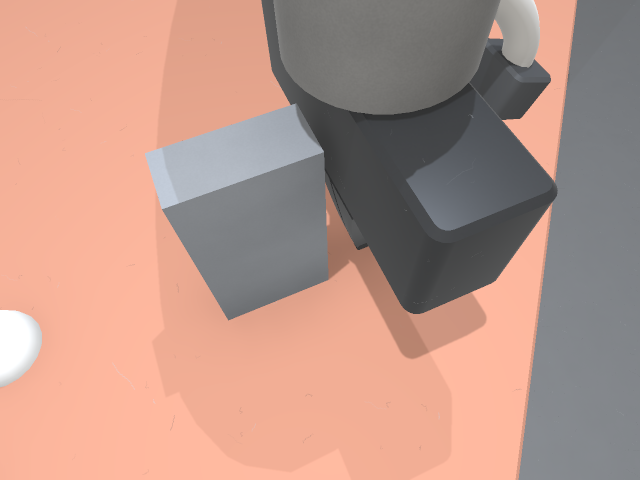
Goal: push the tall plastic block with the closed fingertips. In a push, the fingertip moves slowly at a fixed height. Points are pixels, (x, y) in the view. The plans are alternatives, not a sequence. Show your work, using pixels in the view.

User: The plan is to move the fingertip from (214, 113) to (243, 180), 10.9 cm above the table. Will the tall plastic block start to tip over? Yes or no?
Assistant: Center of mass: (256, 230)
The push is 10.9 cm up, and the edge of the base is 1.4 cm past the center of mass.
Tipping takes table friction over about 0.1, and most tables have more.
Answer: Yes

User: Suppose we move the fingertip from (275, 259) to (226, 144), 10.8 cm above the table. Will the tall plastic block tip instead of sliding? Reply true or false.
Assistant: Center of mass: (256, 230)
The push is 10.8 cm up, and the edge of the base is 1.4 cm past the center of mass.
Tipping takes table friction over about 0.1, and most tables have more.
Answer: true
